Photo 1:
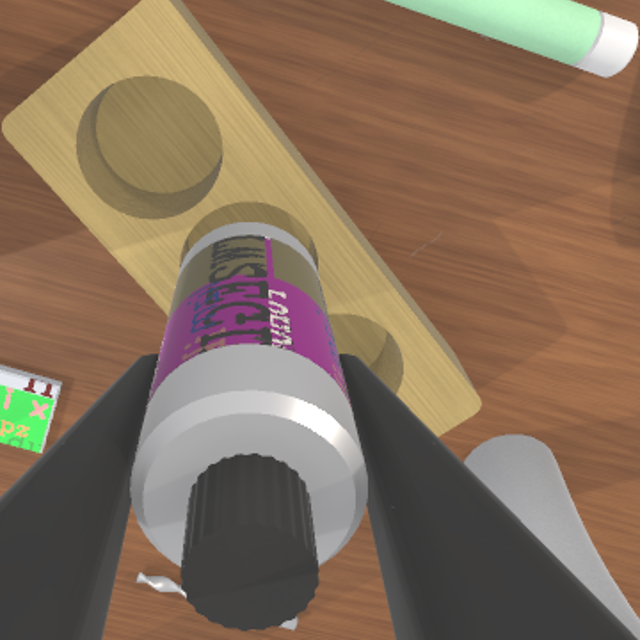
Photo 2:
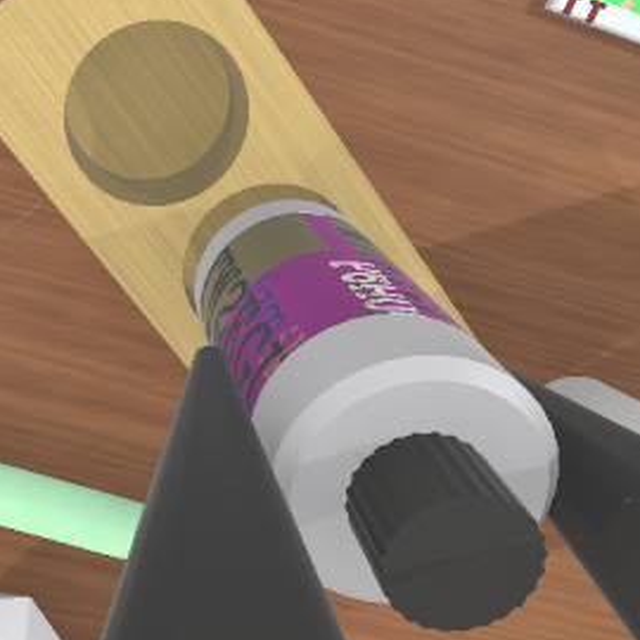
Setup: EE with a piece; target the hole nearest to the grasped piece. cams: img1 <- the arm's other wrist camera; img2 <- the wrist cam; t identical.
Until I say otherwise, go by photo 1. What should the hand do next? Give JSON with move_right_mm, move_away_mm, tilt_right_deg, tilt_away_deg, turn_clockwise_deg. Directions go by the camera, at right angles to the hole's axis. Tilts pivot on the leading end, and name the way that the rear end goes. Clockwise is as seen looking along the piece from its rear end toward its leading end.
{"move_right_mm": 0.2, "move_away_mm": -0.4, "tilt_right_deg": 0, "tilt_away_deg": 0, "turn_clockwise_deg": 0}
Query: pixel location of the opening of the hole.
(249, 267)
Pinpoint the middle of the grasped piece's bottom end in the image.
(248, 285)
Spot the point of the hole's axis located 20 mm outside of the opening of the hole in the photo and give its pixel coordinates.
(249, 304)
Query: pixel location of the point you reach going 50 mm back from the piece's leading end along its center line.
(249, 416)
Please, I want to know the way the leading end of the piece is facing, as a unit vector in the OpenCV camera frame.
[0.00, -0.32, 0.95]
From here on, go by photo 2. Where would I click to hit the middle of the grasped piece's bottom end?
(281, 282)
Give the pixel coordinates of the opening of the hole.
(270, 268)
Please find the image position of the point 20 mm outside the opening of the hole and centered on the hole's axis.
(294, 306)
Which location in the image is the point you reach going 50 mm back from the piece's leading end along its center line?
(365, 412)
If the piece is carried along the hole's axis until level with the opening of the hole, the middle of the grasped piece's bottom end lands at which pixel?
(271, 266)
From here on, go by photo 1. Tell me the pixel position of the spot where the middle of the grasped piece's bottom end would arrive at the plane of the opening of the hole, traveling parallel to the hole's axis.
(248, 269)
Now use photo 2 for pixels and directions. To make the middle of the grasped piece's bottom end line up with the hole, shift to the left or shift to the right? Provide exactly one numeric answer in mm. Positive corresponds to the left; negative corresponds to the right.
0
